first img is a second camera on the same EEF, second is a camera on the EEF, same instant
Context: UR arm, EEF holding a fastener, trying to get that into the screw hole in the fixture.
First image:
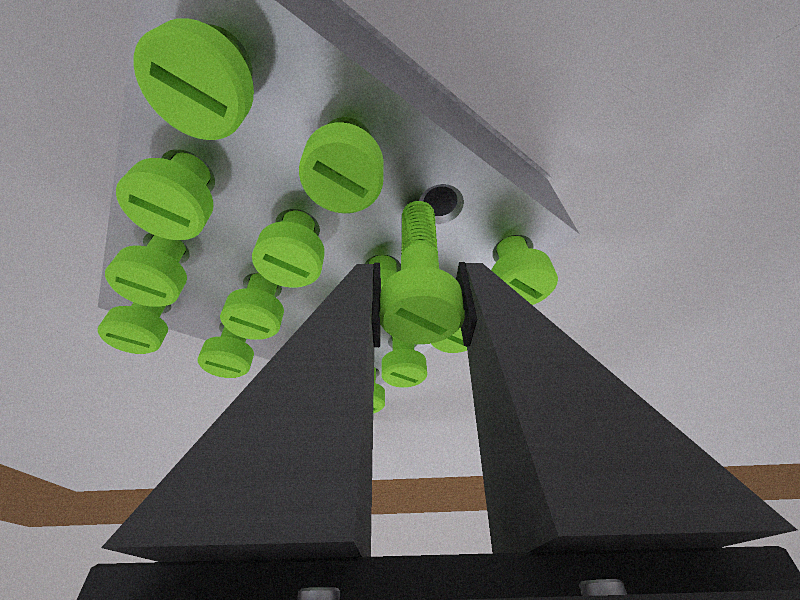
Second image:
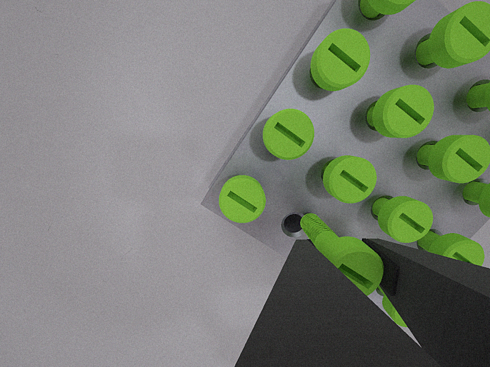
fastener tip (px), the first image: (418, 214)
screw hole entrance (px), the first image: (440, 204)
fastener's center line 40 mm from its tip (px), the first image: (420, 296)
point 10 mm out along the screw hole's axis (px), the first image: (443, 221)
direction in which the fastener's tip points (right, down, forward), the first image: [0.02, -0.74, 0.67]
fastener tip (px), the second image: (309, 222)
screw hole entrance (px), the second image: (294, 224)
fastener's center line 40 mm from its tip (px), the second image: (343, 261)
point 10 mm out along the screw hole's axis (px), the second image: (299, 232)
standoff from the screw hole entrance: 2.2 mm
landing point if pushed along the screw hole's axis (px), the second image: (308, 220)
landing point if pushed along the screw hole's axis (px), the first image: (417, 211)

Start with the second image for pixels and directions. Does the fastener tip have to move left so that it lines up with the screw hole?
yes

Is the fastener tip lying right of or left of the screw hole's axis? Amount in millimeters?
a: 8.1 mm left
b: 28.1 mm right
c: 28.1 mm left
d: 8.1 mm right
d

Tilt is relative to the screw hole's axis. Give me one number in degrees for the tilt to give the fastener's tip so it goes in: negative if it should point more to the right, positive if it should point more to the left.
-2°

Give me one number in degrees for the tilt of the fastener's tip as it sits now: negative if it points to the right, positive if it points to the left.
+2°

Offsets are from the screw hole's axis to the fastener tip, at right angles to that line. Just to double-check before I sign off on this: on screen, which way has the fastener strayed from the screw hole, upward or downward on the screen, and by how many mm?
Upward, 2.6 mm

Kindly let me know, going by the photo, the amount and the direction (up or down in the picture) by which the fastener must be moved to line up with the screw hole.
Down, 2.6 mm

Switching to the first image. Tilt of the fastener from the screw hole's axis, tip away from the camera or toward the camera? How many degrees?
away, 1 deg
